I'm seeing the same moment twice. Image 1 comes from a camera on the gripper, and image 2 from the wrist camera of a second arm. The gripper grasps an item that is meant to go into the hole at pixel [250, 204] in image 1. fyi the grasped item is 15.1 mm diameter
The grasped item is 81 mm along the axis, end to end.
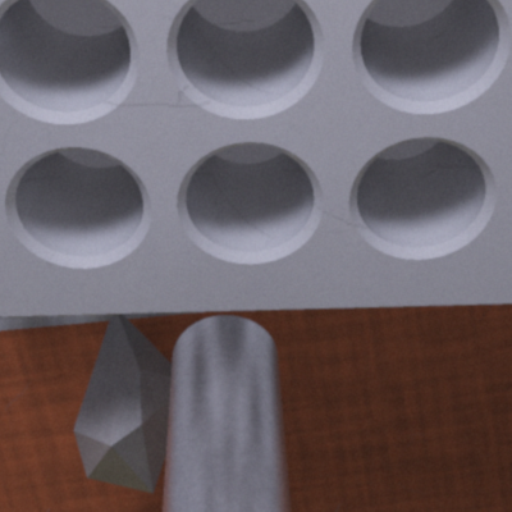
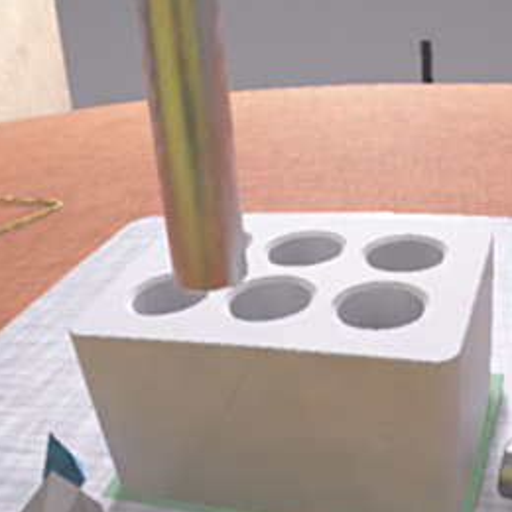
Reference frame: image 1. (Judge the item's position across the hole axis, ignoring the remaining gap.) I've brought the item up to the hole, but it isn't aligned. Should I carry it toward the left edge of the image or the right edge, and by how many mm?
The right edge, 3.8 mm
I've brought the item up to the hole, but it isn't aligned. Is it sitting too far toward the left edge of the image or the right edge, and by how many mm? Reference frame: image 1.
The left edge, 3.8 mm
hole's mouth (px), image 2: (269, 296)
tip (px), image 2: (211, 279)
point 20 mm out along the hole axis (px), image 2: (256, 214)
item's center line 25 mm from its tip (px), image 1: (226, 485)
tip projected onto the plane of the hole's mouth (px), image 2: (222, 335)
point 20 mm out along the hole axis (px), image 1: (252, 292)
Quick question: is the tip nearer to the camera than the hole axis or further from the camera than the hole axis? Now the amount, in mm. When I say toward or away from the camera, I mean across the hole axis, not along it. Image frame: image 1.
further, 16.9 mm
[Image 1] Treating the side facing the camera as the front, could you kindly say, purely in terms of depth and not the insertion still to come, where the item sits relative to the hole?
Behind it
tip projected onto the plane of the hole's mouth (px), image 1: (225, 296)
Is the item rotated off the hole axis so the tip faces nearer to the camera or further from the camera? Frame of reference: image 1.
further
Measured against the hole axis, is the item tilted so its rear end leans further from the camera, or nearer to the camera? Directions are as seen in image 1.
nearer
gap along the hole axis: 13.3 mm
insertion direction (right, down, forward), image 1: [0.00, -0.44, 0.90]
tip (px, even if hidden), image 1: (225, 356)
